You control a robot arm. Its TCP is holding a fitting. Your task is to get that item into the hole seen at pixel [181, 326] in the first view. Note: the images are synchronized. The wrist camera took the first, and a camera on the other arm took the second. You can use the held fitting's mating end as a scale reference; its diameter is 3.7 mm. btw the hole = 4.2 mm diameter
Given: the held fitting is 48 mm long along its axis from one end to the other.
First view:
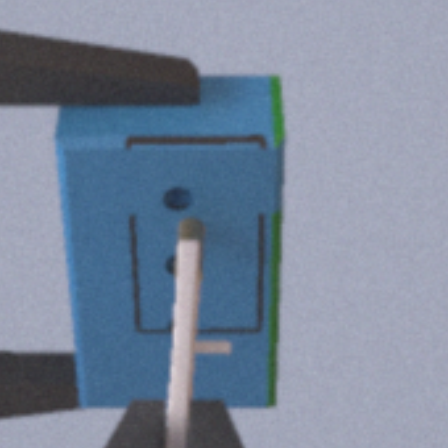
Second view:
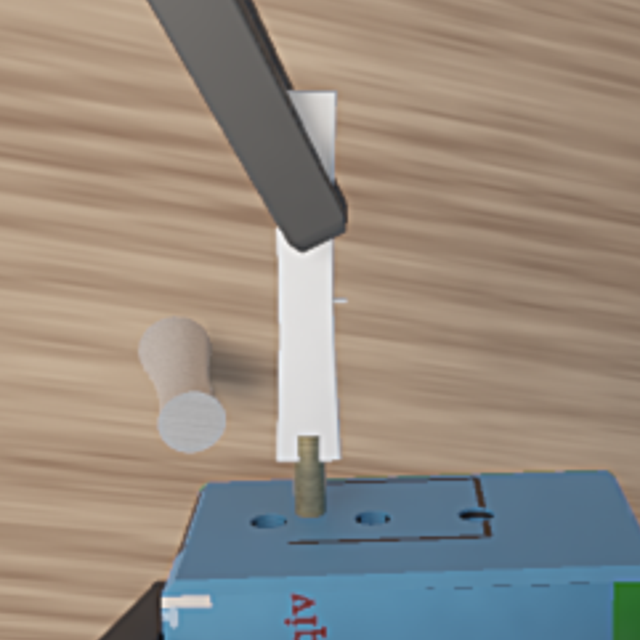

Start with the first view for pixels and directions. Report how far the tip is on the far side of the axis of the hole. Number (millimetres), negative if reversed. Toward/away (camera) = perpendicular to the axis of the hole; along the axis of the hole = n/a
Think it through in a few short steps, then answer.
The first view: tip at (191, 227), hole at (181, 326)
The second view: tip at (310, 511), hole at (476, 514)
Let g be the gap along the axis, d the offset away from the first view's camera, and s the offset to the right in the first view
s ≈ 1.2 mm
In the first view it looks -13.6 mm out along the axis: 0.69 g + 0.72 d = -13.6
In the second view it looks -19.1 mm across the axis (right is positive): 1.0 d - 0.04 s = -19.1
Solving: g = 0.2 mm, d = -19.1 mm
Final answer: -19.1

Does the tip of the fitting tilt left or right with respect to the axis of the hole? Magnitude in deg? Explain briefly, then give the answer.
Tip at (191, 227)
30 mm back along its center line: (181, 391)
If it were straight, that would be at (189, 387)
The difference has a component of 8.1 px left
At about 8.4 px/mm, that's 8.1 / 8.4 = 1.0 mm
Its rear end leans asin(1.0 / 30) = 2° that way, so its tip points right
Final answer: Right, 2 degrees

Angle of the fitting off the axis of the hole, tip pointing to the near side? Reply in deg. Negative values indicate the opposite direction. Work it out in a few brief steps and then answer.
If it were straight, the fitting would be seen about 39° from end-on
It's seen about 41° from end-on
Its rear end leans 41 - 39 = 2° to the far side, so its tip points to the near side
Final answer: +2
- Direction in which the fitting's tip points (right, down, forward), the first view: [0.04, -0.61, 0.79]
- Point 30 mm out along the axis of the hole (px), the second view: (473, 257)
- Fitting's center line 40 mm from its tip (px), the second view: (304, 167)
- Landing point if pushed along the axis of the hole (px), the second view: (310, 513)
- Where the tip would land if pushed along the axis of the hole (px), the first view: (191, 226)

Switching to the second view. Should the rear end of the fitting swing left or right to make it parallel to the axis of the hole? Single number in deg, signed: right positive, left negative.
-1

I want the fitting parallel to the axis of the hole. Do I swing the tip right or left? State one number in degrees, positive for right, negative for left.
+1
